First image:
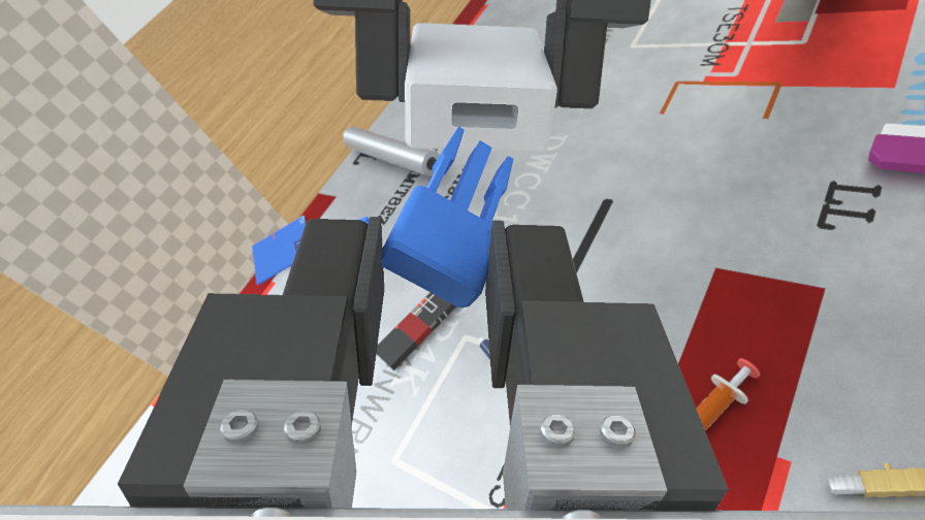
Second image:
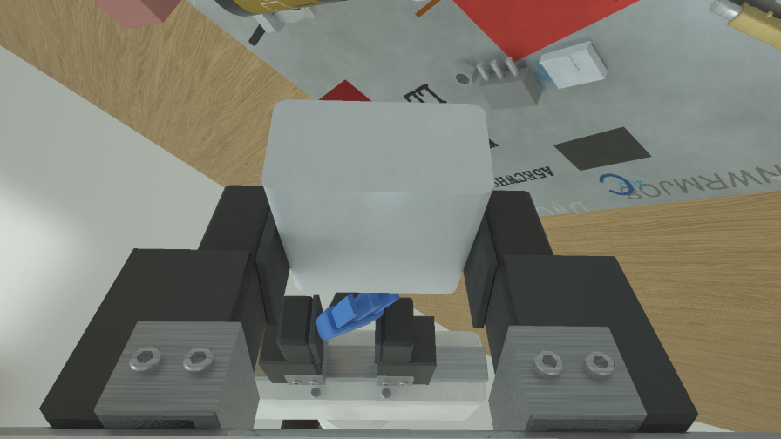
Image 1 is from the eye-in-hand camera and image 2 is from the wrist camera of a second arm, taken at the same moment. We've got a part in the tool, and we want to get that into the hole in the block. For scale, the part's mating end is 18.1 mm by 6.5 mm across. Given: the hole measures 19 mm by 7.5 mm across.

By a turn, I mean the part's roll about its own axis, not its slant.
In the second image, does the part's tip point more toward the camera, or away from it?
toward
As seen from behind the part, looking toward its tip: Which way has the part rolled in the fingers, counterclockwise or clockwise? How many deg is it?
clockwise, 23°
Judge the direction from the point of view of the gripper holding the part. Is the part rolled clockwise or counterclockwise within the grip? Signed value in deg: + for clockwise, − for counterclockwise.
23
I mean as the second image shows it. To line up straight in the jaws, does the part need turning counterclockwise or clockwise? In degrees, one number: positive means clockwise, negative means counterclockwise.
23
